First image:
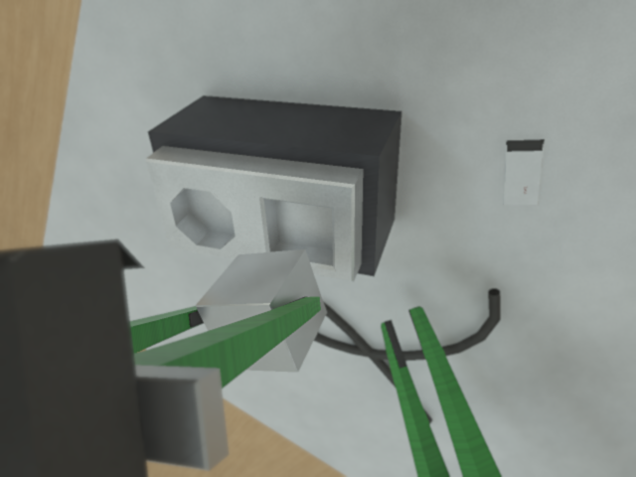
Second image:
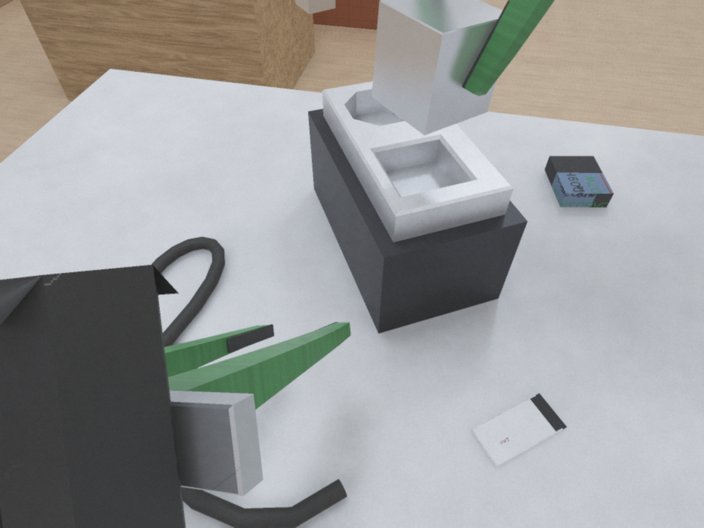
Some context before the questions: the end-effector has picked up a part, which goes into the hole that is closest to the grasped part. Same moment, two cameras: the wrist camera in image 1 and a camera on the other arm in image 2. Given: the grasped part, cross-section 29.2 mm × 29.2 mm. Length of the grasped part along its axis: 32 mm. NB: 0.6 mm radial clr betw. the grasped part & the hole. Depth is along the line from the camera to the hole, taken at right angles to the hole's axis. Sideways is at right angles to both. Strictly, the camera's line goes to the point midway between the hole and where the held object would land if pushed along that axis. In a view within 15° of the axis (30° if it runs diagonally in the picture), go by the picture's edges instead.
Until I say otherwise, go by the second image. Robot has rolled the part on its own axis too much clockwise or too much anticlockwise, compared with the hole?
anticlockwise
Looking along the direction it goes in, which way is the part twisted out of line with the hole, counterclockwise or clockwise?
It's twisted 16° counterclockwise out of line.
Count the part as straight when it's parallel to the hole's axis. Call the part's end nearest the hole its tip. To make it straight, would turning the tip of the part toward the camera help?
No
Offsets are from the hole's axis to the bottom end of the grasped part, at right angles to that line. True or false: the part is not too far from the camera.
True
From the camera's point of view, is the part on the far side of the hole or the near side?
The near side
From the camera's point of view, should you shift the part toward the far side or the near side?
The far side
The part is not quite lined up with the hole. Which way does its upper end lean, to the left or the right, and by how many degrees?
To the right, 2°
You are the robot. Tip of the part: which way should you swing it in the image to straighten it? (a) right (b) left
a
